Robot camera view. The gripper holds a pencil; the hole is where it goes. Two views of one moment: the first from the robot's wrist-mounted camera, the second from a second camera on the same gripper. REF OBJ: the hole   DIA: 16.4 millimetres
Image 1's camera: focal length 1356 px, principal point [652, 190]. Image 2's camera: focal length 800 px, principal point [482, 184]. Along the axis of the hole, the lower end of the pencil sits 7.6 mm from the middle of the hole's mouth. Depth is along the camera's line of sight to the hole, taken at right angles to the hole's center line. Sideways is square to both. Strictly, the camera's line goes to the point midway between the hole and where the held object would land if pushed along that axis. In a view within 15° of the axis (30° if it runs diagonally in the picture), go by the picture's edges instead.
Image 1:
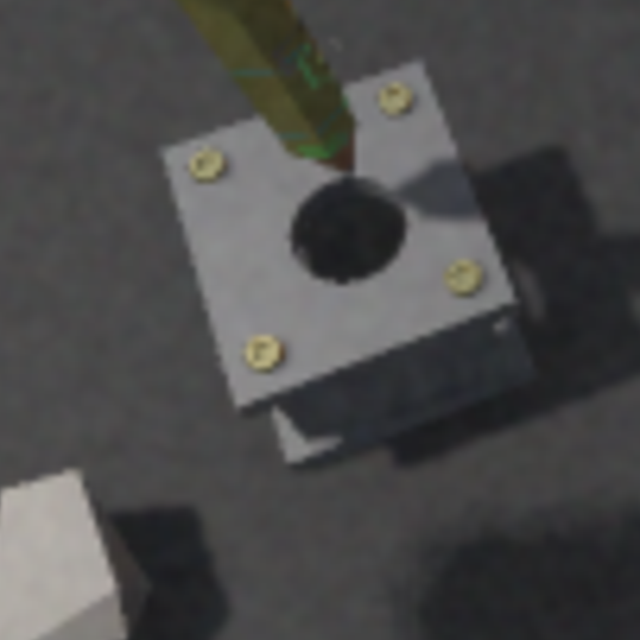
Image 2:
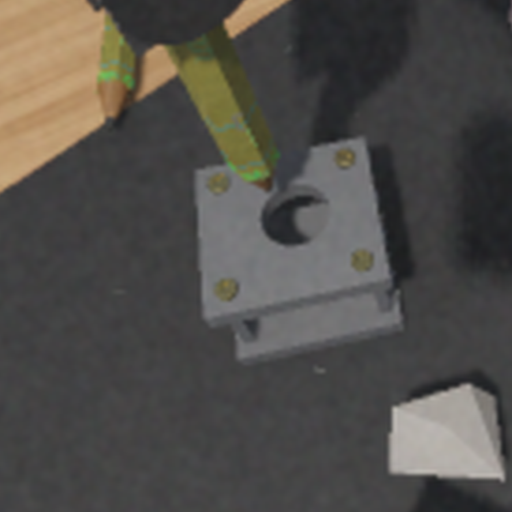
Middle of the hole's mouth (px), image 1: [348, 229]
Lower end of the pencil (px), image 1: [349, 173]
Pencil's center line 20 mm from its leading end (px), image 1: [304, 104]
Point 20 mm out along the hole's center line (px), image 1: [315, 162]
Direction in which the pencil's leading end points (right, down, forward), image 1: [0.07, 0.41, 0.91]
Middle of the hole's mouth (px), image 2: [295, 214]
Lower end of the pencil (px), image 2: [269, 191]
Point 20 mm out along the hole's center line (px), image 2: [275, 169]
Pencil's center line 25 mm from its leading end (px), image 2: [242, 135]
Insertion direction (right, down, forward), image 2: [0.01, 0.51, 0.86]
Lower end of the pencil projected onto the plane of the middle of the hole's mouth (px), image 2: [276, 207]
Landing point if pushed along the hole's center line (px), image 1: [360, 197]
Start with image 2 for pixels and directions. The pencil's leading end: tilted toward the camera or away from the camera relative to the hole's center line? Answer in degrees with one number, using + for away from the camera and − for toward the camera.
4
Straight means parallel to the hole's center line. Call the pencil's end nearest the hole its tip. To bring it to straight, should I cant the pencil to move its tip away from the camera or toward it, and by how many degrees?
Tip toward the camera, 4°
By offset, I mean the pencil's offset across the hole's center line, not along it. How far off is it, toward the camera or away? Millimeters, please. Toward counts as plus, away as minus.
-4 mm
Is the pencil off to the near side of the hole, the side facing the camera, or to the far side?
far
